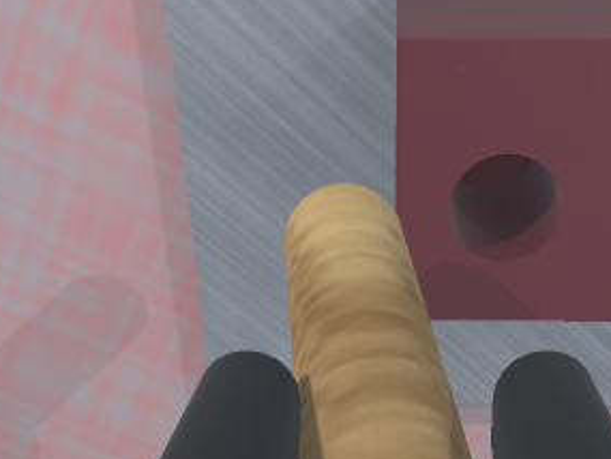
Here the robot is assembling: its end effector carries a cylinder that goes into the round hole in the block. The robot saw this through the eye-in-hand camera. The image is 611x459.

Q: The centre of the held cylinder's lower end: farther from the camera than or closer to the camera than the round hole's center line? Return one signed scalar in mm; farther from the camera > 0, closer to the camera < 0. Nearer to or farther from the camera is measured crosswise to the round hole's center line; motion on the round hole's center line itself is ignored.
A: -2.7

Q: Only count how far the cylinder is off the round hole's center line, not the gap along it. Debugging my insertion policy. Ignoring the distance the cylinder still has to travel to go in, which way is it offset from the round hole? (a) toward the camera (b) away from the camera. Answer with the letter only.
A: a

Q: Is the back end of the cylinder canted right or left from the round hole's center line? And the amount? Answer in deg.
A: Right, 6.6°

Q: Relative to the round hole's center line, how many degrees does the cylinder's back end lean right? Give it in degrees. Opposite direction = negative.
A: 6.6
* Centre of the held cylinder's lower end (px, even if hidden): [342, 234]
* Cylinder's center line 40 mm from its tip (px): [372, 396]
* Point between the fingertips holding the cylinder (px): [396, 414]
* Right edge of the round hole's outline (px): [561, 205]
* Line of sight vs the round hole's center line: 22.6°
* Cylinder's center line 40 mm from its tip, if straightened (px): [325, 397]
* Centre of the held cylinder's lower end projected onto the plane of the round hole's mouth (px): [346, 202]
